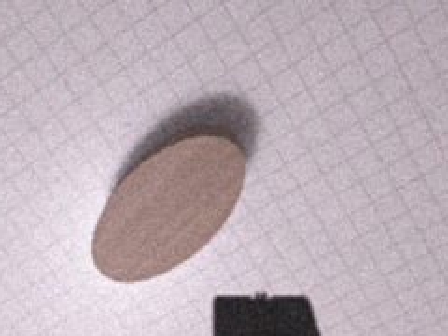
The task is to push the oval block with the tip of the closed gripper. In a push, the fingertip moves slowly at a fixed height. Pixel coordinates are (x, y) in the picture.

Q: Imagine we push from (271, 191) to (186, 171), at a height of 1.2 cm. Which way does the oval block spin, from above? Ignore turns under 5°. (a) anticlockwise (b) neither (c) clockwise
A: a
